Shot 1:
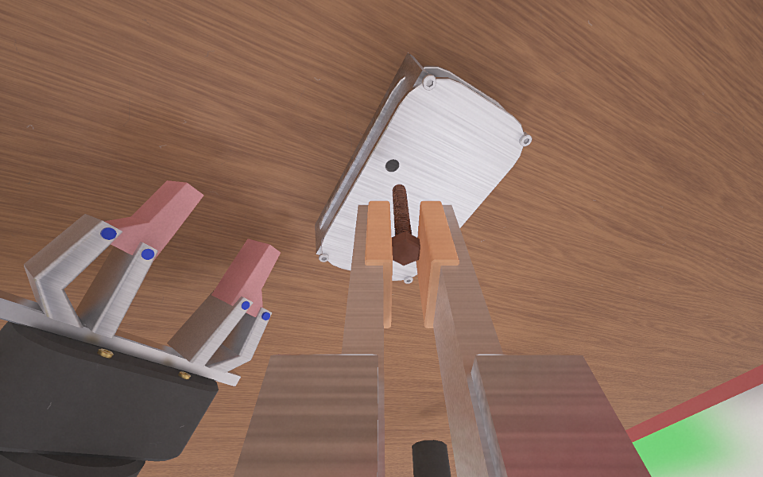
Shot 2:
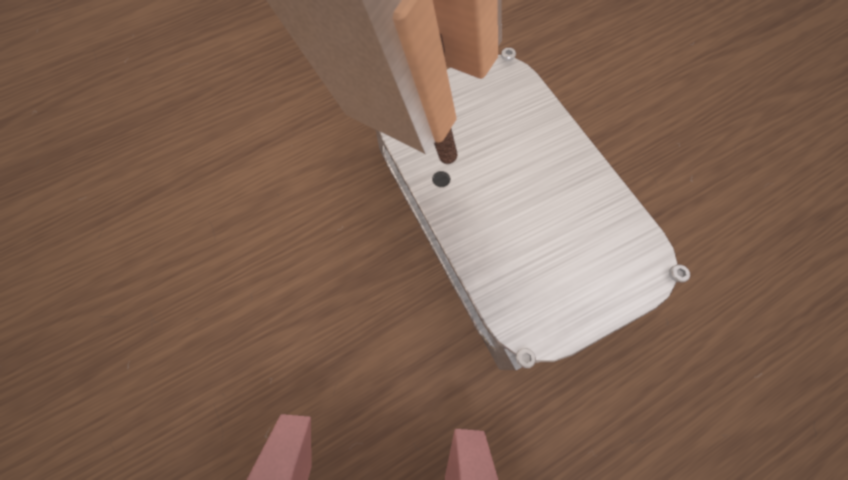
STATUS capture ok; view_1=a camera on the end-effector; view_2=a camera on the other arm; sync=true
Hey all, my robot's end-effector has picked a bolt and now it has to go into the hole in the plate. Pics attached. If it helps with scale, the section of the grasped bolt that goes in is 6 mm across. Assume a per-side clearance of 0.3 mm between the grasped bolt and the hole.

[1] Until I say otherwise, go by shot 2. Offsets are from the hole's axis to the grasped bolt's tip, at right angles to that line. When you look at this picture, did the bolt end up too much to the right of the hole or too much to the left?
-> right
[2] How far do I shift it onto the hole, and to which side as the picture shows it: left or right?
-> 1.5 mm to the left
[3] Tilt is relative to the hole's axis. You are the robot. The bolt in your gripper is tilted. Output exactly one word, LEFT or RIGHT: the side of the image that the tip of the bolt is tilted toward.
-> RIGHT
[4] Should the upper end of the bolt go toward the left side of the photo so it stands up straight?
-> No
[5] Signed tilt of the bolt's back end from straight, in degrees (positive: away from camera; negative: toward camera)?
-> -5°
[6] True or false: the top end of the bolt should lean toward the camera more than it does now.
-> False
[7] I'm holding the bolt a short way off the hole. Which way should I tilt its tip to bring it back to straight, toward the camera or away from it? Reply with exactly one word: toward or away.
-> toward
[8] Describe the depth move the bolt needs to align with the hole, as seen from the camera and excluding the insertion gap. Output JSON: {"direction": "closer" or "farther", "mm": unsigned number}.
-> {"direction": "farther", "mm": 1.2}
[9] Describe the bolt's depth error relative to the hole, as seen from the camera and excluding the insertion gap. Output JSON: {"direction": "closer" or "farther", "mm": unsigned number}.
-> {"direction": "closer", "mm": 1.2}
